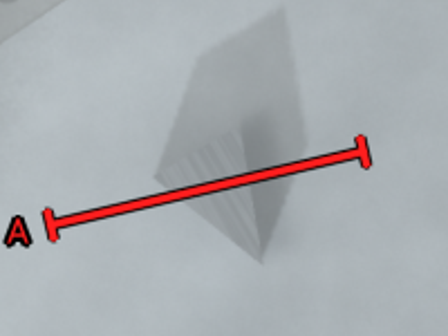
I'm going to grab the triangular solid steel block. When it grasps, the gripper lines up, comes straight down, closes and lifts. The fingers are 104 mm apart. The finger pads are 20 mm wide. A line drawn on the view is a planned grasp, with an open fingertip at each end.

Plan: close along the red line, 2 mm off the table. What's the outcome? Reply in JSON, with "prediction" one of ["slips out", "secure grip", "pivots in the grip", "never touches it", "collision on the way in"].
{"prediction": "secure grip"}
